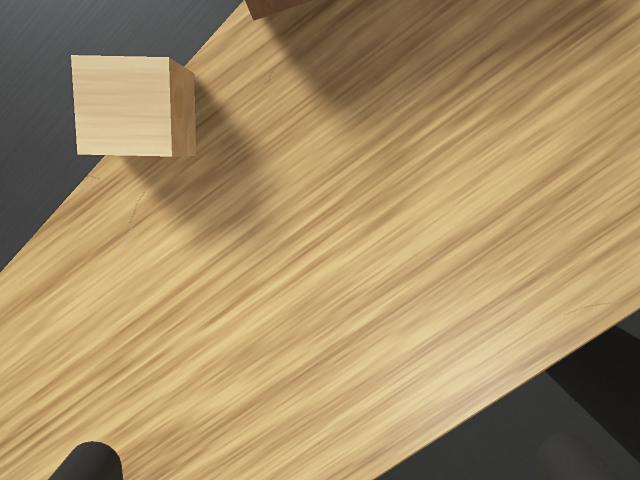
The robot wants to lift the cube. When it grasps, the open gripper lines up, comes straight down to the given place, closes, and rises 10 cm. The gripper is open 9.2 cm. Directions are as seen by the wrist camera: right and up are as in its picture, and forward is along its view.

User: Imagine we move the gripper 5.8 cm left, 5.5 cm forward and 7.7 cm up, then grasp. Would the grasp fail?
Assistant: No
